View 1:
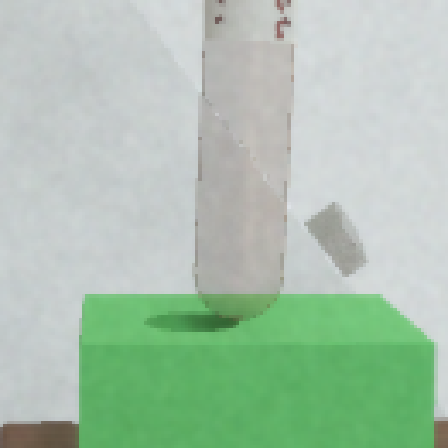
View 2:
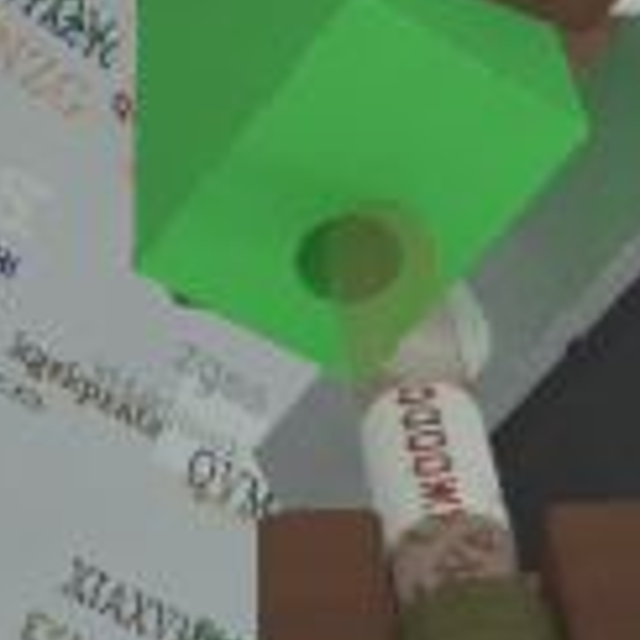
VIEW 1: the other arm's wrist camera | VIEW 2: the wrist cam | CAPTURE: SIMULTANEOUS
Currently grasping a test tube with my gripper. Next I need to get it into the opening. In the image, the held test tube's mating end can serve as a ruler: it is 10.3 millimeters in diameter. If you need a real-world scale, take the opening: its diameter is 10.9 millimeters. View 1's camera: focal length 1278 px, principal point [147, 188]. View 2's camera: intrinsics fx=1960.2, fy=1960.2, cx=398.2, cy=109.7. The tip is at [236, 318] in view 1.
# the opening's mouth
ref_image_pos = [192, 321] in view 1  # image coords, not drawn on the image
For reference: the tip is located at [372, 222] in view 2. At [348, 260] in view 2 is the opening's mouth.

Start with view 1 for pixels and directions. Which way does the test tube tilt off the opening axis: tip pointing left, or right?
Left

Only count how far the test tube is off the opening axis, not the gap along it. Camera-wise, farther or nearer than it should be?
Farther
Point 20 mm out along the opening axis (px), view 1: [192, 147]
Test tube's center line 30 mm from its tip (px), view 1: [248, 57]
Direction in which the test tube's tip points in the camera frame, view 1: [-0.04, 0.99, 0.12]
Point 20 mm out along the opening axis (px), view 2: [366, 389]
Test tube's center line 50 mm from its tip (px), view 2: [455, 581]
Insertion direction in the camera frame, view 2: [-0.11, -0.53, 0.84]
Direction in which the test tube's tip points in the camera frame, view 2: [-0.14, -0.51, 0.85]
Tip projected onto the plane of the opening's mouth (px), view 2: [372, 221]
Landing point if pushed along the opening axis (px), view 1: [236, 320]

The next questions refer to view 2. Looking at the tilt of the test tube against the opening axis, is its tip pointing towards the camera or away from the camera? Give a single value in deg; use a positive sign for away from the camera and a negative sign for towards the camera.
+1
